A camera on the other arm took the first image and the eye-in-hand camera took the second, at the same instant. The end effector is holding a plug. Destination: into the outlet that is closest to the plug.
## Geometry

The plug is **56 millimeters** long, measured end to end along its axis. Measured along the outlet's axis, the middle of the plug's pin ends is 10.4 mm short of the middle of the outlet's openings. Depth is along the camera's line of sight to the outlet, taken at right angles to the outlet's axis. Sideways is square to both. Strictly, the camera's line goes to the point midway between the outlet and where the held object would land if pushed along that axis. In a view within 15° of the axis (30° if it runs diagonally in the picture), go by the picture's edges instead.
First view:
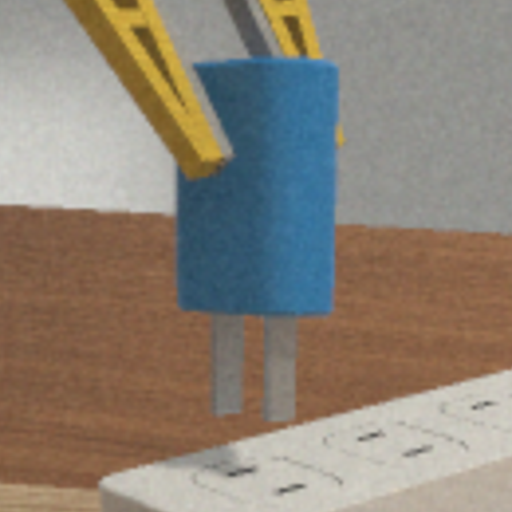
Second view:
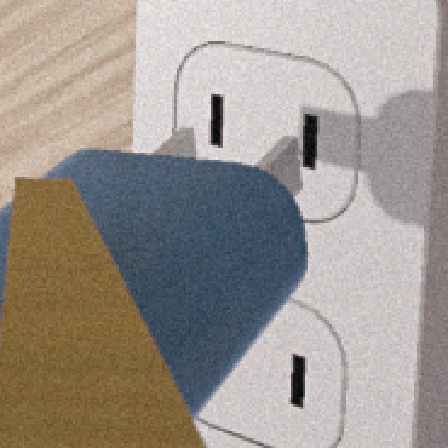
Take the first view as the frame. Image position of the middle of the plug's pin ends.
(252, 417)
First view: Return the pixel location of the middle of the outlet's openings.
(266, 480)
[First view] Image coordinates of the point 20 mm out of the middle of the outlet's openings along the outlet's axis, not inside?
(262, 365)
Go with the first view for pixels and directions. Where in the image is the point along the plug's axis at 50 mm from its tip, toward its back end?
(255, 104)
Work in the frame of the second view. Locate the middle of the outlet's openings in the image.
(262, 130)
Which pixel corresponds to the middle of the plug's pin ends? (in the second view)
(242, 155)
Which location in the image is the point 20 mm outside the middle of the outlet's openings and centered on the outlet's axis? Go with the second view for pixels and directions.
(175, 171)
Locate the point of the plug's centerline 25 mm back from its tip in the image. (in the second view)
(144, 252)
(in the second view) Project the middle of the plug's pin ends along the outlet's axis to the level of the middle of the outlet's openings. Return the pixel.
(285, 135)
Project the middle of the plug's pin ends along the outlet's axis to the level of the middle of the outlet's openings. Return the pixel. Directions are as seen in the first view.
(254, 476)
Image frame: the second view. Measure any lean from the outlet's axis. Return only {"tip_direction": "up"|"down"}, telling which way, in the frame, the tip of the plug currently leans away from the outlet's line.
{"tip_direction": "up"}
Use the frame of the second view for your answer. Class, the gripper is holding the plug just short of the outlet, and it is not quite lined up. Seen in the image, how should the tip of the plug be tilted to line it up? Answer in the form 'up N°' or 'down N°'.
down 10°
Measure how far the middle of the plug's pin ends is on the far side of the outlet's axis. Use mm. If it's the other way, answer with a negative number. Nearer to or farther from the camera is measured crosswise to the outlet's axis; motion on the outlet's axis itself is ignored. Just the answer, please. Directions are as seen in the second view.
-2.6
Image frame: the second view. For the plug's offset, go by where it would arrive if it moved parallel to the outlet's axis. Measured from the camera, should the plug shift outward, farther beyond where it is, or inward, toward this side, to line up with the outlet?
Outward
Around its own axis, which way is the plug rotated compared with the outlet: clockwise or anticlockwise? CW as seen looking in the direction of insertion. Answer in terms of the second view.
anticlockwise
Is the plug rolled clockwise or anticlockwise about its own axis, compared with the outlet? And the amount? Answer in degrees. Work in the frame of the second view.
anticlockwise, 6°
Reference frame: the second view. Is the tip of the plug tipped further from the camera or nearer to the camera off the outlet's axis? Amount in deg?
further, 1°
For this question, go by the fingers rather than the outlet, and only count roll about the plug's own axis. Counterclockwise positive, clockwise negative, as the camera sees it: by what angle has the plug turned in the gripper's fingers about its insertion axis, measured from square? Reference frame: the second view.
6°
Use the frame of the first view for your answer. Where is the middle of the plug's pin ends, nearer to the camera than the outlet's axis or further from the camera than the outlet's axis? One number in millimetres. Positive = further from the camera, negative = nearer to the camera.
2.3
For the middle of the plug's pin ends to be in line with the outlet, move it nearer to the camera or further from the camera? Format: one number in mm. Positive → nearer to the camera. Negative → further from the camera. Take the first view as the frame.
2.3
